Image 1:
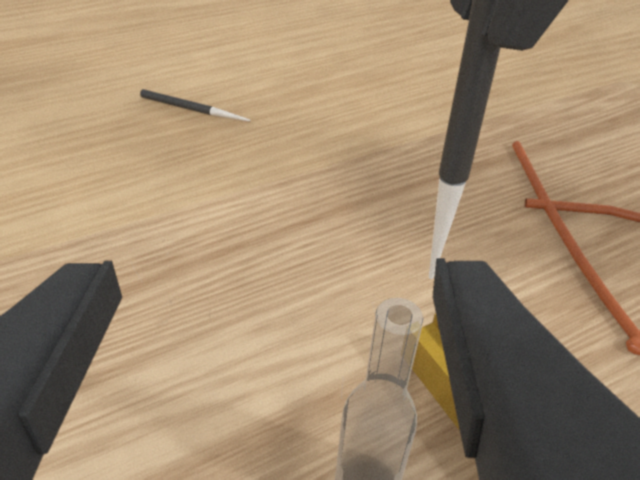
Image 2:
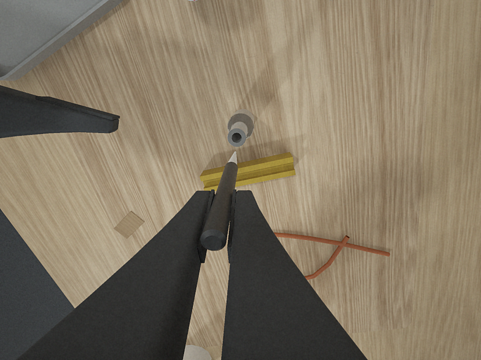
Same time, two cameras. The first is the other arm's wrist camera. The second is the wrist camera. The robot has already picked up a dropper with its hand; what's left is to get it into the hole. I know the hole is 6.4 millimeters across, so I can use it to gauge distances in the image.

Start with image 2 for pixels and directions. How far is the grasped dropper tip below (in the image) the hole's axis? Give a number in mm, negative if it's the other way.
6

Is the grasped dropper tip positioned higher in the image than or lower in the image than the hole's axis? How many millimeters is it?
lower, 6 mm

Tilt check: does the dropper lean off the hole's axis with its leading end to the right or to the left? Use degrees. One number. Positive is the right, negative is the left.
-1

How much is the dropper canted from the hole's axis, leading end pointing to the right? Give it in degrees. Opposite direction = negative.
-1

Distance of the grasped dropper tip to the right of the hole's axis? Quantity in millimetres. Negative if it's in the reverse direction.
0
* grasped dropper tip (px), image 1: (430, 277)
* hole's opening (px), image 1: (399, 314)
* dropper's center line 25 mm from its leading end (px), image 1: (449, 193)
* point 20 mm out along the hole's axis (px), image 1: (410, 257)
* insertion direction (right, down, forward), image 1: [-0.03, 0.74, 0.67]
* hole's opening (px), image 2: (236, 137)
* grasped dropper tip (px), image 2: (235, 152)
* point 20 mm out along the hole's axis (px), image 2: (234, 144)
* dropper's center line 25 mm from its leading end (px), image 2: (232, 164)
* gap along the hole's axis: 12 mm
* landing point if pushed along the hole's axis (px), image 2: (236, 147)
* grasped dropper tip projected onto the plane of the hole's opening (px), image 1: (423, 310)

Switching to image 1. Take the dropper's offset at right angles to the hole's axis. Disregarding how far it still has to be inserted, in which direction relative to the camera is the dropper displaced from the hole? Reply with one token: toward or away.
away

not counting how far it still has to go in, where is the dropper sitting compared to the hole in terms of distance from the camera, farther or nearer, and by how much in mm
farther, 3 mm

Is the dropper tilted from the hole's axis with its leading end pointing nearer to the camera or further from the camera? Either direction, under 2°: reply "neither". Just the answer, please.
neither
